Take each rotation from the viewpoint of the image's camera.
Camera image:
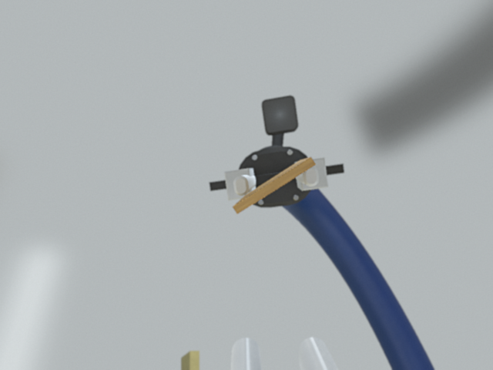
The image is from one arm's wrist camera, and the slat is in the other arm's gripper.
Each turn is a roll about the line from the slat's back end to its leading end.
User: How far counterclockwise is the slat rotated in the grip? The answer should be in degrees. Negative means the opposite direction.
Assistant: 24.8

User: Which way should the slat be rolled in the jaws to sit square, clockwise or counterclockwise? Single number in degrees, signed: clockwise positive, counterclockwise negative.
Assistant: 24.8
